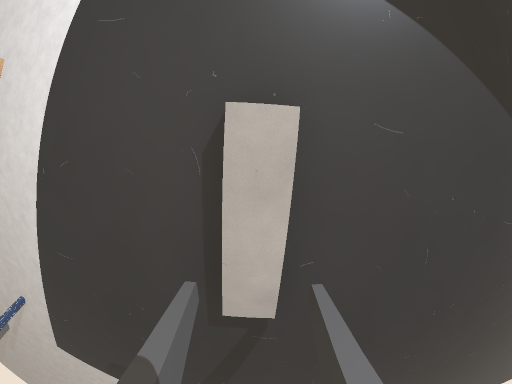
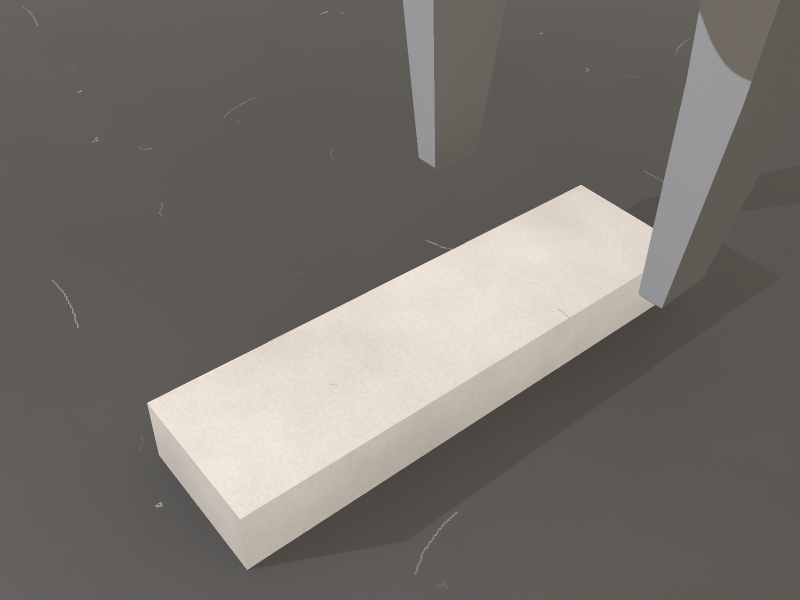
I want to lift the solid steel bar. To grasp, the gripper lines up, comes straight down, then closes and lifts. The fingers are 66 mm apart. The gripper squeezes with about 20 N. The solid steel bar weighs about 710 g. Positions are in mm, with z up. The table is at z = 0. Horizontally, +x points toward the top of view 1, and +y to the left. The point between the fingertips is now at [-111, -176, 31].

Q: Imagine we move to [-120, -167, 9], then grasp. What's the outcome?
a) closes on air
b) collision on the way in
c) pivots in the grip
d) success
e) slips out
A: c

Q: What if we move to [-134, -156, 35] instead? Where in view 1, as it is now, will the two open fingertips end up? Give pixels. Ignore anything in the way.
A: [171, 318] and [274, 324]
